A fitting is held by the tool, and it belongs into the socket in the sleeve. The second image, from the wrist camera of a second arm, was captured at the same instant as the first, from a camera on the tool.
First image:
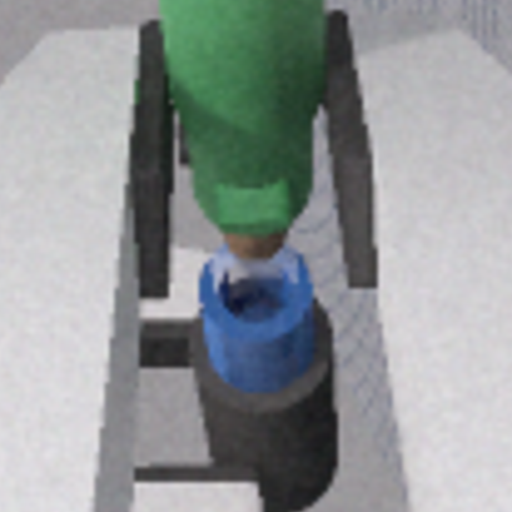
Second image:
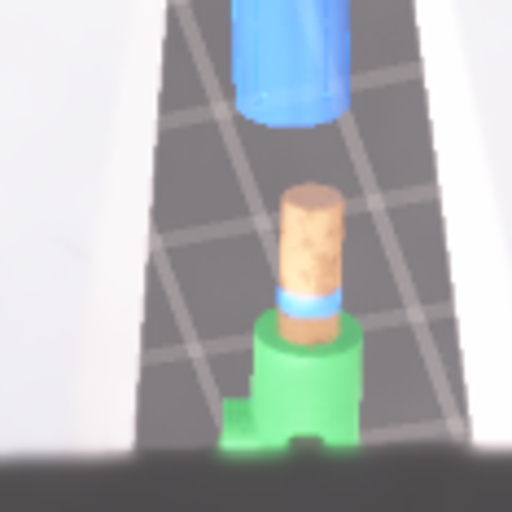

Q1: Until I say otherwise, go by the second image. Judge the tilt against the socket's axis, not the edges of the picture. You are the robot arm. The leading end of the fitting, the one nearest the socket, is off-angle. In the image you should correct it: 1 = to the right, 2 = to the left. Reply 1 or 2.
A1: 2
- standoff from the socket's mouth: 8 mm
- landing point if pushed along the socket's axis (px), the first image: x=259, y=271
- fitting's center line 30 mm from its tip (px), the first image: x=246, y=76
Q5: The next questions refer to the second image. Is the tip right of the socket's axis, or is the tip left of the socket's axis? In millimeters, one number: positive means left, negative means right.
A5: -1
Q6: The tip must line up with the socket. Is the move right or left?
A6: left
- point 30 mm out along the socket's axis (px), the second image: x=303, y=459
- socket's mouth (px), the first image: x=255, y=287
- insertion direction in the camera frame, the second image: [-0.03, -0.98, -0.19]
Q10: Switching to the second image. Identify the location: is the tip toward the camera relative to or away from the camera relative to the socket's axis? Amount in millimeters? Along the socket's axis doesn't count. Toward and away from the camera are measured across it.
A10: 0 mm
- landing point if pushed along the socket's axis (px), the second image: x=310, y=101
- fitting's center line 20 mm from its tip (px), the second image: x=304, y=428
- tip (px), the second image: x=313, y=196
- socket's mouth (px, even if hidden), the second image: x=293, y=104
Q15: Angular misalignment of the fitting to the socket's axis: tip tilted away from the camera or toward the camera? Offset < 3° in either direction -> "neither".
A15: neither
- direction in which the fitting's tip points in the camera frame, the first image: [0.02, 0.41, 0.91]
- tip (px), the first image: x=255, y=232
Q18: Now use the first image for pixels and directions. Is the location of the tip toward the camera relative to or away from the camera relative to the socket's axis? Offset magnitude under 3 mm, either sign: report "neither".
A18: neither
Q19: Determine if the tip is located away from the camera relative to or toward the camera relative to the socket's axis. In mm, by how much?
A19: away, 1 mm
